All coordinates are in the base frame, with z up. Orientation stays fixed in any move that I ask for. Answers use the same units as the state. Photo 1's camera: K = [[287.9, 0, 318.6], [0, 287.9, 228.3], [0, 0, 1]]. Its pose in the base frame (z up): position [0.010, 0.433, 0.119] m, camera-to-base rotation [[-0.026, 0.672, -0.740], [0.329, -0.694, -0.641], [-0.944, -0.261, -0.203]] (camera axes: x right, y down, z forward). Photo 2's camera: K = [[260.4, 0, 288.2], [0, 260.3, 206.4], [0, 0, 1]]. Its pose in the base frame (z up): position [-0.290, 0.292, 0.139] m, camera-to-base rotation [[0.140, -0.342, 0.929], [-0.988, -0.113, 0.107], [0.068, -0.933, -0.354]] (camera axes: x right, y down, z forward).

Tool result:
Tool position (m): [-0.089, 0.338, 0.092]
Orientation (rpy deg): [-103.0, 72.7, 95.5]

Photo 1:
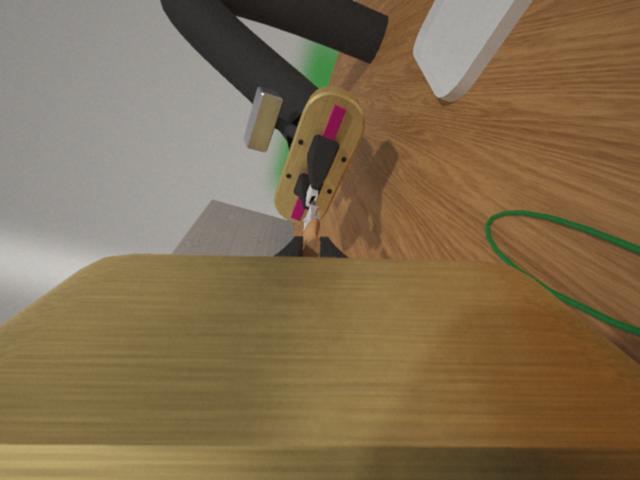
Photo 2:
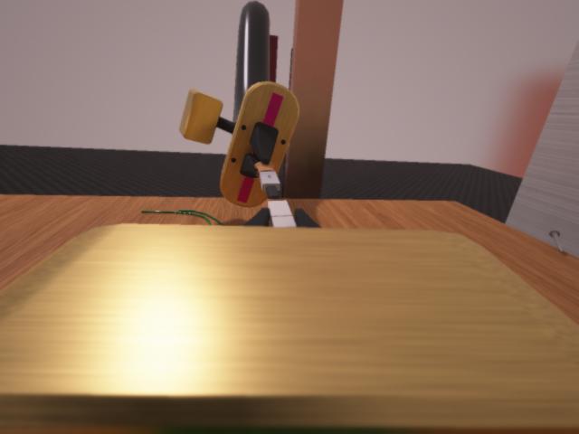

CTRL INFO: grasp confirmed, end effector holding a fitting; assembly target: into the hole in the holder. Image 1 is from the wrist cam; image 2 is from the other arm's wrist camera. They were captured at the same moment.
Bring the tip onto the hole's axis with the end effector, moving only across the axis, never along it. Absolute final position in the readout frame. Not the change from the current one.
[-0.089, 0.338, 0.092]
